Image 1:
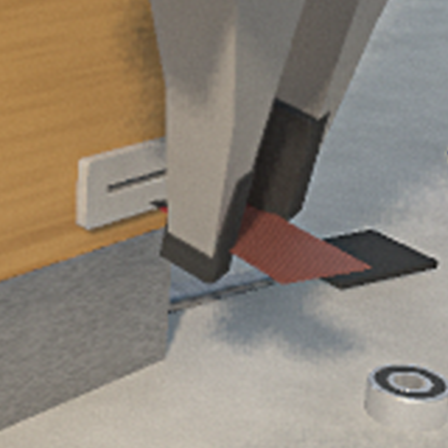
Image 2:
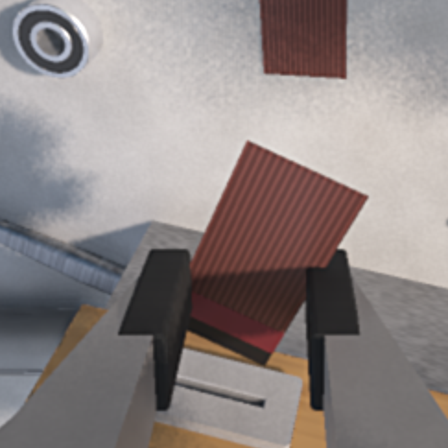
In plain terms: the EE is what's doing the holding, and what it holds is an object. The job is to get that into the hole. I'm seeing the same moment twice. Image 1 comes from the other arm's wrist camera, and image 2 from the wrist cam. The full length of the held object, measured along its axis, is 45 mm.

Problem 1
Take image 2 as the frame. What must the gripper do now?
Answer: Swing the object's back end 15° to the left and 2° away from the viewer, pivoting on its tip. Then guide it straight in.
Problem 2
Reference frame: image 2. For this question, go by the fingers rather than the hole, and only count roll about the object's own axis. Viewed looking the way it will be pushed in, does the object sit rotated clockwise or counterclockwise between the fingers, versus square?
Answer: clockwise
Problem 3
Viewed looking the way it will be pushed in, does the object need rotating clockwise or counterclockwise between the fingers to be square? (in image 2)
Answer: counterclockwise
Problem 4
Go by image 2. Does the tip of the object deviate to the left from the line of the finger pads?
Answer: yes
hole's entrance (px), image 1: [144, 180]
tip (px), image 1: [191, 196]
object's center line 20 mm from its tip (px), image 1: [247, 229]
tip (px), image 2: [214, 342]
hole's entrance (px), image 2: [209, 388]
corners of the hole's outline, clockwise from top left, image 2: [158, 371], [264, 398], [262, 406], [154, 378]
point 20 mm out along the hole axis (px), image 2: [216, 318]
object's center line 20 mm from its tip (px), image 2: [252, 272]
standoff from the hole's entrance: 13.6 mm
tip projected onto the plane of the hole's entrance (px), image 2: [210, 388]
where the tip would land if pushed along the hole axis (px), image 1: [143, 180]
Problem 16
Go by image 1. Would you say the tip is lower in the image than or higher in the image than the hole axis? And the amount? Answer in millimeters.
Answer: 0.0 mm
